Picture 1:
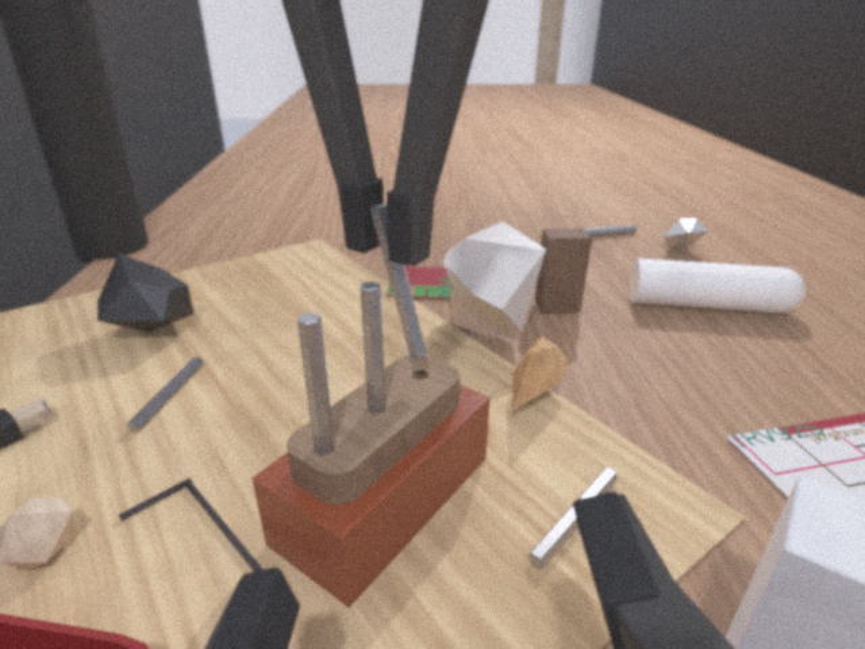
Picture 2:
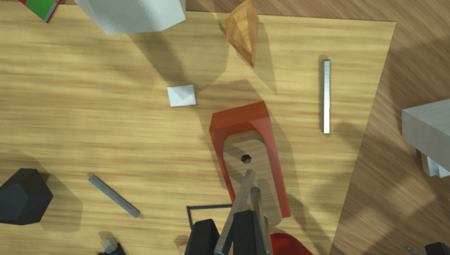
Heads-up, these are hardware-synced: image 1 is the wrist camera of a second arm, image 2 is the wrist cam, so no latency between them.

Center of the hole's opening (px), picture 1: [420, 374]
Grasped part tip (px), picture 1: [418, 355]
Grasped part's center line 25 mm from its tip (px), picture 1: [403, 297]
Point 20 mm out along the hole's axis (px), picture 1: [420, 333]
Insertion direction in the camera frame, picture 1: [-0.01, 0.87, 0.50]
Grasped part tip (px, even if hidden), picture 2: [251, 173]
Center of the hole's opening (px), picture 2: [246, 159]
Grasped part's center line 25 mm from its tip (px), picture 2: [241, 199]
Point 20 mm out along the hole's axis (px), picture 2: [247, 176]
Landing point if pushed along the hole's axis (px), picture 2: [250, 162]
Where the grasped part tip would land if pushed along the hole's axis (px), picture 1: [419, 380]
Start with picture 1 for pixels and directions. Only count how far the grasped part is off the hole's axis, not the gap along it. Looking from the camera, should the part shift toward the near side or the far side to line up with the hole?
Far side
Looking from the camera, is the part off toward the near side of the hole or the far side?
Near side
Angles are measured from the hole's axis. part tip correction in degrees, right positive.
-13.4
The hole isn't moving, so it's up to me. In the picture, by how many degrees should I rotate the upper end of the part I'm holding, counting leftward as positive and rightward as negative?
-13.4°
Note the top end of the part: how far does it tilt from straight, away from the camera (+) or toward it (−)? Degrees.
10.4°
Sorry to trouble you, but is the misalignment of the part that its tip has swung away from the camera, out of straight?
No
